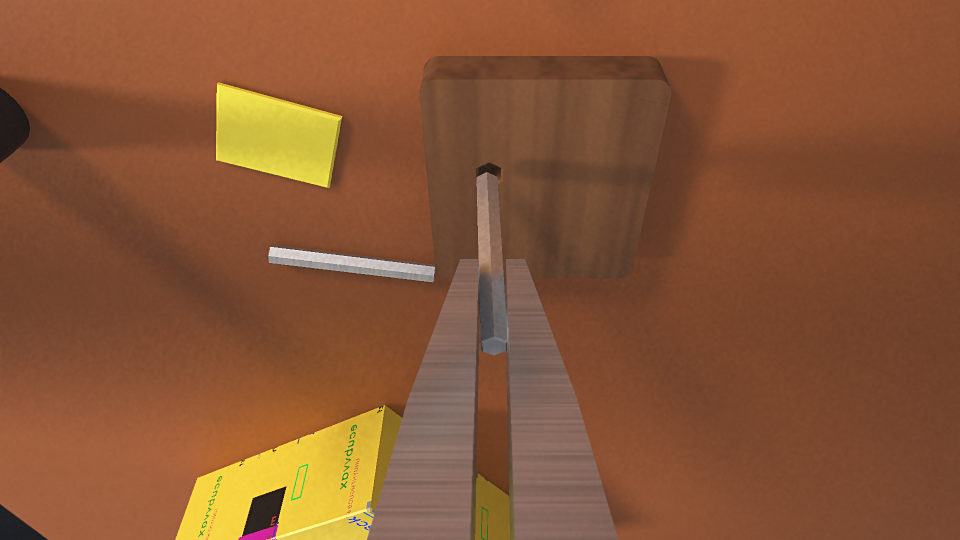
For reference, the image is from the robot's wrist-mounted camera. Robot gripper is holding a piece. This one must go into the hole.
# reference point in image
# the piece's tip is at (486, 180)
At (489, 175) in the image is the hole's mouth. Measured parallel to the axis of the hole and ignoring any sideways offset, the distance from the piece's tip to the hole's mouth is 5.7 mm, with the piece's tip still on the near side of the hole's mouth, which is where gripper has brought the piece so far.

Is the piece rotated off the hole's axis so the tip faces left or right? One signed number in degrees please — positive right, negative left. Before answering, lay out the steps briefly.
Tip at (486, 180)
30 mm back along its center line: (491, 277)
If it were straight, that would be at (485, 275)
The difference has a component of 5.3 px right
At about 5.22 px/mm, that's 5.3 / 5.22 = 1.0 mm
Its back end leans asin(1.0 / 30) = 2° that way, so its tip points left
Final answer: -2
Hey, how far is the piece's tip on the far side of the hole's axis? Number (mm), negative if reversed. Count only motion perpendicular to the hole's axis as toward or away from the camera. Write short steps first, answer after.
Tip at (486, 180), hole at (489, 175)
Gap along the axis ≈ 5.7 mm
Pushed straight in, it lands at (487, 166)
Its miss has a component of 8.9 px toward the camera
Scale that way ≈ 3.53 px/mm
Offset = 8.9 / 3.53 = 2.5 mm
Final answer: -2.5
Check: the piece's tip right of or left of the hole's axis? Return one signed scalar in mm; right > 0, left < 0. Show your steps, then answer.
Tip at (486, 180), hole at (489, 175)
Gap along the axis ≈ 5.7 mm
Pushed straight in, it lands at (487, 166)
Its miss has a component of 2.7 px left
Scale that way ≈ 4.28 px/mm
Offset = 2.7 / 4.28 = 0.6 mm
Final answer: -0.6
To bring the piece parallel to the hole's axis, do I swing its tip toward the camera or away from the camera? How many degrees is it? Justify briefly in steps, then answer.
If it were straight, the piece would be seen about 36° from end-on
It's seen about 38° from end-on
Its back end leans 38 - 36 = 2° away from the camera, so its tip points toward the camera
Final answer: Away, 2 degrees
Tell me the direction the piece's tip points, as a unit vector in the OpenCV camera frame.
[-0.03, -0.72, 0.70]
